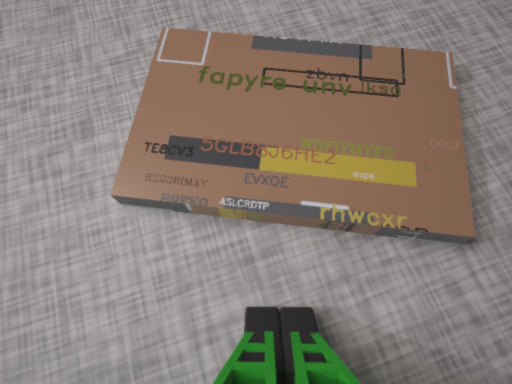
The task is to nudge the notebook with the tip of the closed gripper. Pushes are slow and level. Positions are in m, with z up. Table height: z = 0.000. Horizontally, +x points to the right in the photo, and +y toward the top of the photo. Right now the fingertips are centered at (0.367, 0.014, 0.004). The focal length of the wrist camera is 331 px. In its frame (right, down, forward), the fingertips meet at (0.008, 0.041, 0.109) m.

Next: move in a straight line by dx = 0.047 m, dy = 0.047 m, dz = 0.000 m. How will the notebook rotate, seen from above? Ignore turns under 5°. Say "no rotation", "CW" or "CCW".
CCW
